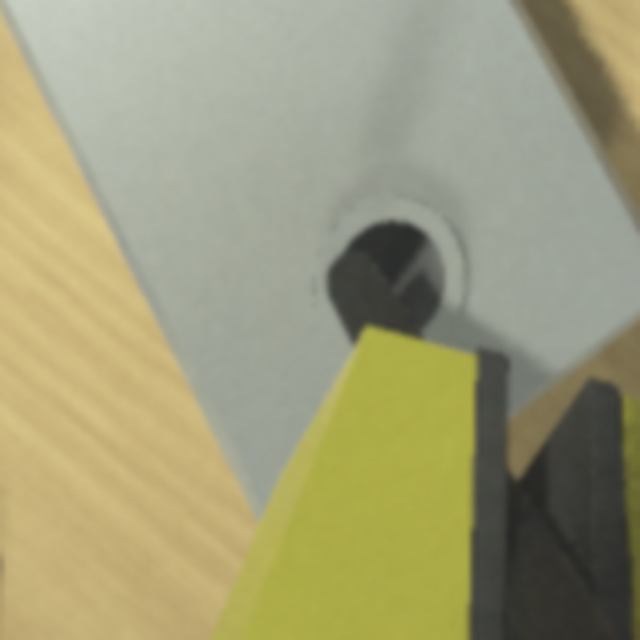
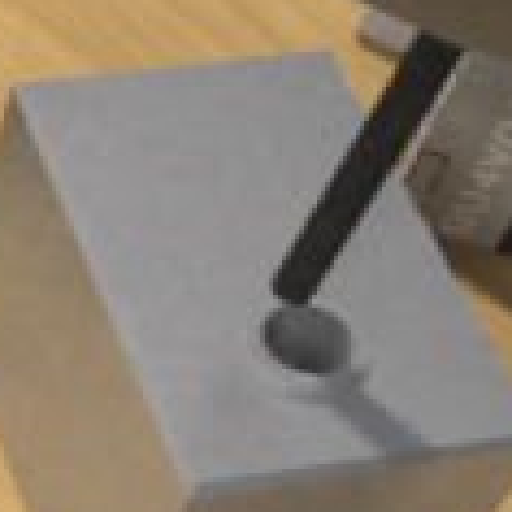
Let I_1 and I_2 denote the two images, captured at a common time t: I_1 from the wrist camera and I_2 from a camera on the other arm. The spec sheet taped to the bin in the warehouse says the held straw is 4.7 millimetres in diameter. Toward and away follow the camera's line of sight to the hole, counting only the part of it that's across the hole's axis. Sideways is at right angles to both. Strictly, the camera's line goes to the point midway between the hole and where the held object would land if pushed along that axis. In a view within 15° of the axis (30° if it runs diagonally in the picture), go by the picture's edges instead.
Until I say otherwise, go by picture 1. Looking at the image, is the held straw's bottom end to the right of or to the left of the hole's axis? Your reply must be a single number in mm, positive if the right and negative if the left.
-3.8
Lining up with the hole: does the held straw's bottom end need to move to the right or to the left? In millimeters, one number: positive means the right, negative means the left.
3.8
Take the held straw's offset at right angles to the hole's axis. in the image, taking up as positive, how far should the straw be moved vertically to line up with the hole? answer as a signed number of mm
-1.4 mm
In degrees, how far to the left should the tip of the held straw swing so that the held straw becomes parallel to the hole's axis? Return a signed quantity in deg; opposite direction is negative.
-5
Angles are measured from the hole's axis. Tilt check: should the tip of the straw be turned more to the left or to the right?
right
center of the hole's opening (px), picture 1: (389, 282)
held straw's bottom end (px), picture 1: (351, 280)
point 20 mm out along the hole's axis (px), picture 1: (413, 353)
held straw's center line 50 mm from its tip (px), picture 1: (486, 515)
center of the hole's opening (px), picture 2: (308, 338)
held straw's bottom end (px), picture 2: (291, 289)
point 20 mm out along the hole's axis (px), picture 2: (387, 184)
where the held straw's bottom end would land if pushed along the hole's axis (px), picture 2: (276, 320)
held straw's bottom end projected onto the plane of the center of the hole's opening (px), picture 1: (348, 266)
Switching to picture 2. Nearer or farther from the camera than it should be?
farther
